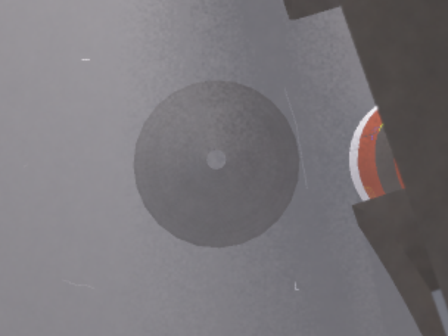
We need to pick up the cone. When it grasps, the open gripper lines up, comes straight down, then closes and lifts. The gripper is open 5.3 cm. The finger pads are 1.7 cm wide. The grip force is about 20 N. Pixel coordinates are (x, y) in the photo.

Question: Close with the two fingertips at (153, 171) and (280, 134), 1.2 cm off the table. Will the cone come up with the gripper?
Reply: No.
